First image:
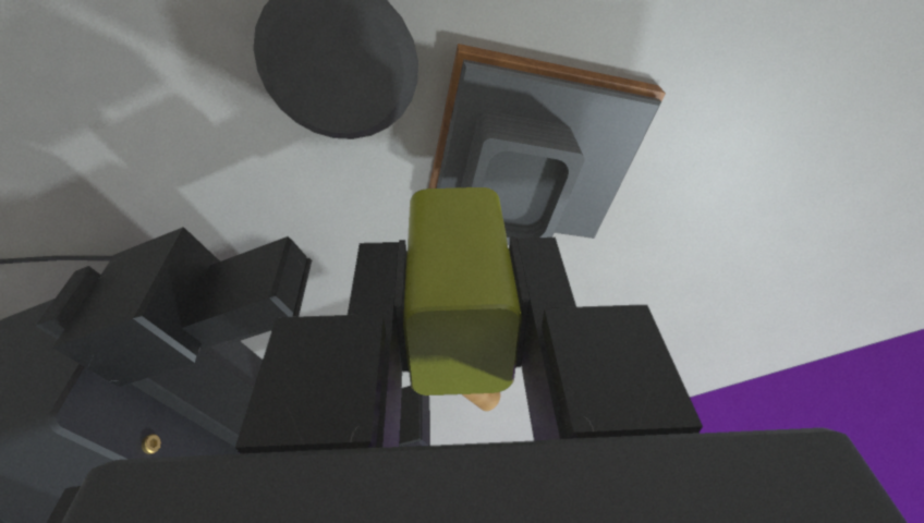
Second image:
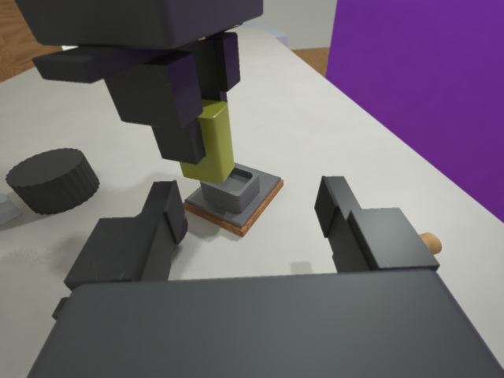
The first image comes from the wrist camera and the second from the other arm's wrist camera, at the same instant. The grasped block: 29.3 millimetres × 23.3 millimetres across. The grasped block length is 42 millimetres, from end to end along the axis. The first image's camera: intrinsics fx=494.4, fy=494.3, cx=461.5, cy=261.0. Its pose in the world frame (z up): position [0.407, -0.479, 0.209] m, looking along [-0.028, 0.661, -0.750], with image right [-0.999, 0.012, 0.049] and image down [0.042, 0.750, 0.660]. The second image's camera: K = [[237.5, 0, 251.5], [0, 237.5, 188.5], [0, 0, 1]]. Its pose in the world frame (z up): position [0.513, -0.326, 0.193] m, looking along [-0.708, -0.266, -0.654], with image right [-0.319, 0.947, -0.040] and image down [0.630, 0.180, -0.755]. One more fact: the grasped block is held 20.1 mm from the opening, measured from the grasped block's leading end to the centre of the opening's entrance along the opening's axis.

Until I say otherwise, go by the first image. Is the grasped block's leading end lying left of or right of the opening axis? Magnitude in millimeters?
Left, 19.8 mm

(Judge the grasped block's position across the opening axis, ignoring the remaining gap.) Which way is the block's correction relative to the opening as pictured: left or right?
Right

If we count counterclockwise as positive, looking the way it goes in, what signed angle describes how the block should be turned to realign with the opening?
-12.1°

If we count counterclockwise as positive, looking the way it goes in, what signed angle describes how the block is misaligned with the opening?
12.1°

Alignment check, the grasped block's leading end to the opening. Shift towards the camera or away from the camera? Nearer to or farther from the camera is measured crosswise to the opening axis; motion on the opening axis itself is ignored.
Away

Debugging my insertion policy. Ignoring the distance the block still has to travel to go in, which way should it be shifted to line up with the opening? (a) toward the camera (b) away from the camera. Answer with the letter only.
b

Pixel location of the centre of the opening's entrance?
(518, 198)

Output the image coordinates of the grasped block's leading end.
(455, 232)

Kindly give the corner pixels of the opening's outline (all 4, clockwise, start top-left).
(492, 148), (574, 162), (541, 242), (469, 232)

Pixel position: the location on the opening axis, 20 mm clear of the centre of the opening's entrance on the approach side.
(528, 239)

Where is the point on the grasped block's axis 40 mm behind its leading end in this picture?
(462, 348)

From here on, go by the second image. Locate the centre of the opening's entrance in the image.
(229, 177)

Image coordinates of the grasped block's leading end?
(209, 170)

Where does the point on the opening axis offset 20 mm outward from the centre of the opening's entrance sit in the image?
(226, 154)

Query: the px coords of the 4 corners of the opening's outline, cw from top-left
(203, 179), (223, 163), (255, 174), (237, 193)

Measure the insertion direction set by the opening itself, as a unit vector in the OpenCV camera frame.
[0.04, 0.76, 0.65]

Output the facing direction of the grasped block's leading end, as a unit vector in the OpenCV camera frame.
[0.04, 0.76, 0.65]

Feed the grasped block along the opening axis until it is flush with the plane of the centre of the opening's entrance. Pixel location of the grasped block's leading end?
(213, 193)

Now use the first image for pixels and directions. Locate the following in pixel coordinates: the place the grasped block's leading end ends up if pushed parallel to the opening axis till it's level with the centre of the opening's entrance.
(452, 191)

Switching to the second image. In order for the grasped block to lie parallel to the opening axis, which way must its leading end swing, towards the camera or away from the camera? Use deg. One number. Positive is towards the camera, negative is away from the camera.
0.0
